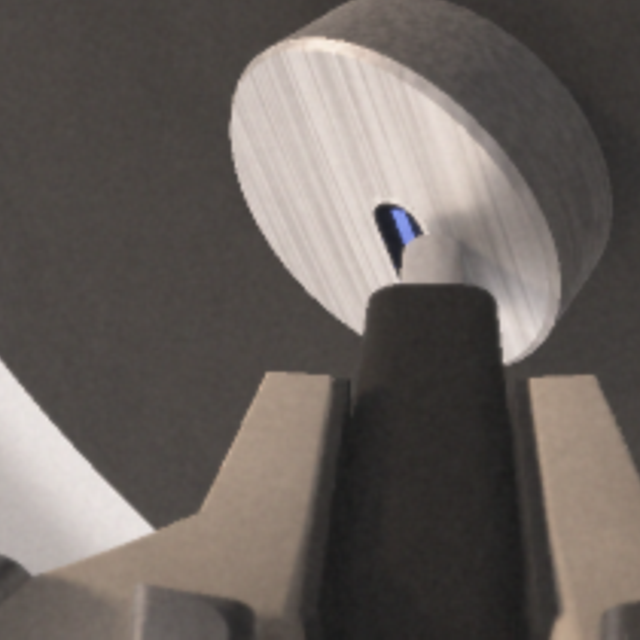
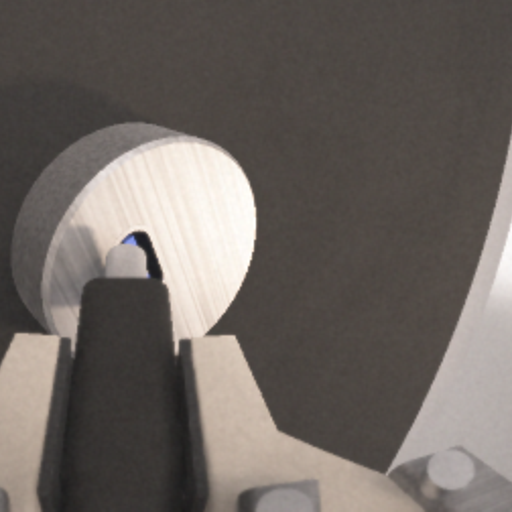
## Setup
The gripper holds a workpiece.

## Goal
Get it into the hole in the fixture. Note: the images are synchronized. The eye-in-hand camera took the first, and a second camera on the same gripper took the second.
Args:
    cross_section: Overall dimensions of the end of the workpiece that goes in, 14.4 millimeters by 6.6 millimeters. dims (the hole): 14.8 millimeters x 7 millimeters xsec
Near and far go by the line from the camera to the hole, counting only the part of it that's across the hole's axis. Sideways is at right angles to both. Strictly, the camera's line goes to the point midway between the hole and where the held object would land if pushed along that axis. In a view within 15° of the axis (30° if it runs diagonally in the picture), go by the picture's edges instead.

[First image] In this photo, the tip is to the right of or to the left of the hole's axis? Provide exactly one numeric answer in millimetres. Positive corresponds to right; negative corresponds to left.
+4.3
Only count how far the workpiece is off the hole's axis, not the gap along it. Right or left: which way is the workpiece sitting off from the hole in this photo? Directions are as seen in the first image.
right
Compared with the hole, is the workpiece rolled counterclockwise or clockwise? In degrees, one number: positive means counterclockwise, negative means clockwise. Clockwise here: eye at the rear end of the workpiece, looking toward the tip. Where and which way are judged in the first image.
-19
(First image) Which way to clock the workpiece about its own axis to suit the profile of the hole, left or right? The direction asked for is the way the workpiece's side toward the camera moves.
left
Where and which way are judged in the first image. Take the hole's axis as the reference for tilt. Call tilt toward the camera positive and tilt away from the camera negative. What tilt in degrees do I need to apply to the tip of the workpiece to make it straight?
+26°
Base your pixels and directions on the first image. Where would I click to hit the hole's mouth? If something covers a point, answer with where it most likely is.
(409, 254)
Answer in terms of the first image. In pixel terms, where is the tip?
(432, 284)
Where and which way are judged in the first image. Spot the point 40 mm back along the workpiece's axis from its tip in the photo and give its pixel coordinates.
(428, 599)
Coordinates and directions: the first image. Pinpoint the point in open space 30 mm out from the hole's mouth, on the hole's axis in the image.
(227, 425)
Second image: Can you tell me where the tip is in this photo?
(125, 277)
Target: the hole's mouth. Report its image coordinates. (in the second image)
(141, 265)
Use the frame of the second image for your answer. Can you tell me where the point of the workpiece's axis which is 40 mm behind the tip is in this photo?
(122, 486)
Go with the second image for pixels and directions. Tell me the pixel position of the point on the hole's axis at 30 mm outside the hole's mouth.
(267, 343)
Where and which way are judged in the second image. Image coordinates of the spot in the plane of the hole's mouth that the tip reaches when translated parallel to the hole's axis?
(118, 271)
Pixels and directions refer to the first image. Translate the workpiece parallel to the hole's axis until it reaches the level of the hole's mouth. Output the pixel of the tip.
(444, 271)
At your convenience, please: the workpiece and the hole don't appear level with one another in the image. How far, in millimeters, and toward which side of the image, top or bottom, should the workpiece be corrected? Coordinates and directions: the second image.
Toward the top, 3.2 mm
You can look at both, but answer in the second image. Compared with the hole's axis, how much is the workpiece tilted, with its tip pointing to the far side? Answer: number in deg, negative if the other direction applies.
+18
